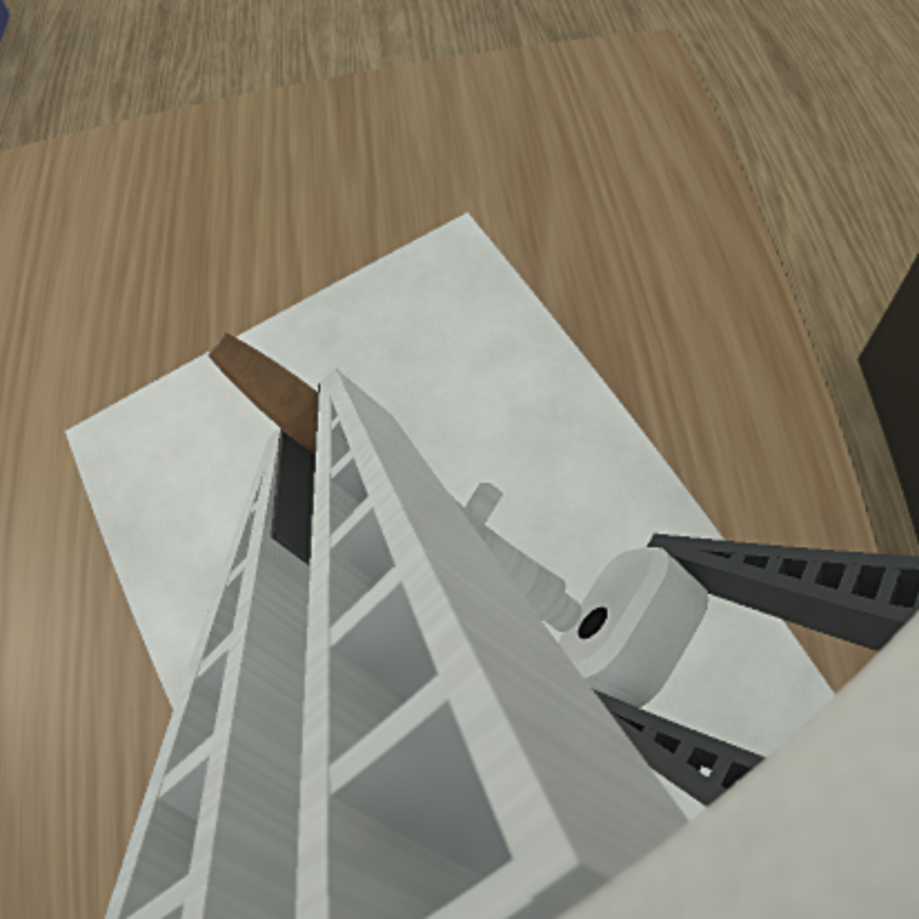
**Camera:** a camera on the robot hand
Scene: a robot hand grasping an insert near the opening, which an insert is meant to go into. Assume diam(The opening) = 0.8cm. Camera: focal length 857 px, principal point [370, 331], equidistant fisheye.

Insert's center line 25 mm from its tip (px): [480, 551]
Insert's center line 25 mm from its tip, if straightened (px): [481, 543]
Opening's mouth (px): [592, 622]
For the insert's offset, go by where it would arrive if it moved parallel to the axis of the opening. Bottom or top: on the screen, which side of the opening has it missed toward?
bottom
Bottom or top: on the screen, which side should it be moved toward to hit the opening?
top
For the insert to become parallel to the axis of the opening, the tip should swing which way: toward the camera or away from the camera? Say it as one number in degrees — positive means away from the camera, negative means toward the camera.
-5
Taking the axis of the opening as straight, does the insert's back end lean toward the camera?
Yes
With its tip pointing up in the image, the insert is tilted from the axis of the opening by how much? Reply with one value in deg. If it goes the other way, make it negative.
3
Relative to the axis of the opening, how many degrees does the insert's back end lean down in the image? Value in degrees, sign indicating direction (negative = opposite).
3
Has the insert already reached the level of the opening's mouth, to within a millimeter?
No
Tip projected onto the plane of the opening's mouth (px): [586, 632]
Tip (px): [570, 618]
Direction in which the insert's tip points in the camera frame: [0.75, 0.63, 0.19]
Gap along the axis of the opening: 5 mm
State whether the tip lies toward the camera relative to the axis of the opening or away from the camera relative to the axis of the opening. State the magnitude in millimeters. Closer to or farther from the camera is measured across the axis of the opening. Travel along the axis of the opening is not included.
1 mm toward
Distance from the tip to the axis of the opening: 2 mm
